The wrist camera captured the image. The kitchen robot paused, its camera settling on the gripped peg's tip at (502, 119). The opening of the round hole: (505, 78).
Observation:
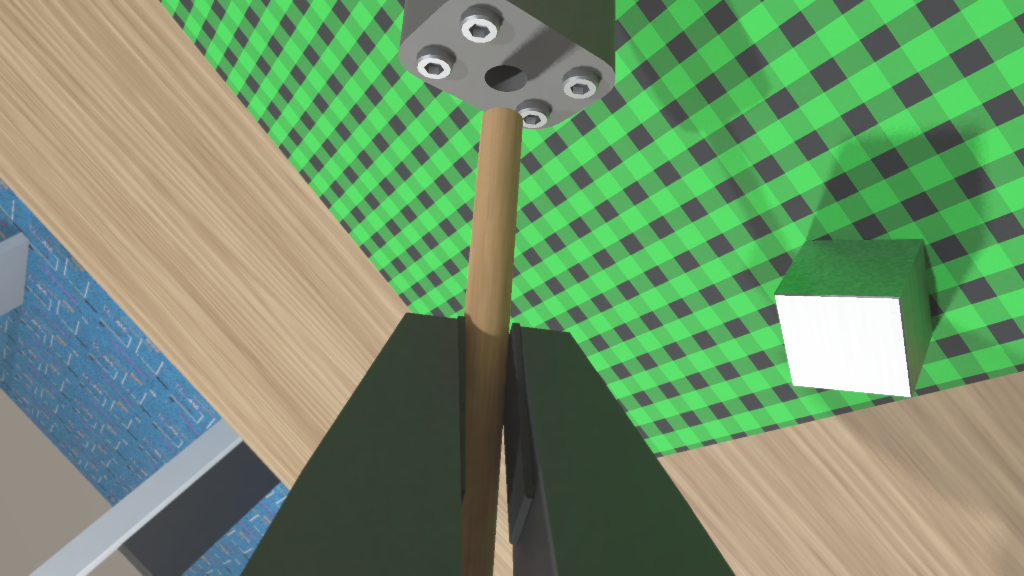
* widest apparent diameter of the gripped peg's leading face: 41 px
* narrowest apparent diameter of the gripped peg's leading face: 24 px
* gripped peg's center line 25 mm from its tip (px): (490, 276)
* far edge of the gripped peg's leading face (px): (501, 131)
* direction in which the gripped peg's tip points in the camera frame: [0.06, -0.93, 0.37]
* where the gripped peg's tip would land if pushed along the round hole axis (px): (504, 81)
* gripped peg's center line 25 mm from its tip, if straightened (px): (492, 276)
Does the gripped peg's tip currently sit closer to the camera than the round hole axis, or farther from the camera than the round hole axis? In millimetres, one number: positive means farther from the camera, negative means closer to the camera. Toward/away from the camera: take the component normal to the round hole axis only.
1
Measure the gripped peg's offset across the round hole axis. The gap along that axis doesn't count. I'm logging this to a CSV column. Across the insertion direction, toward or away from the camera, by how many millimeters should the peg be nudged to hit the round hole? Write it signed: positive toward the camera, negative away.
1
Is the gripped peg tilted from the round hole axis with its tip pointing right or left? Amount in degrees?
1° right
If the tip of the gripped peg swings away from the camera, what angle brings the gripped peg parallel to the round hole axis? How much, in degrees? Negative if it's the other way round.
0
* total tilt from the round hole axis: 1°
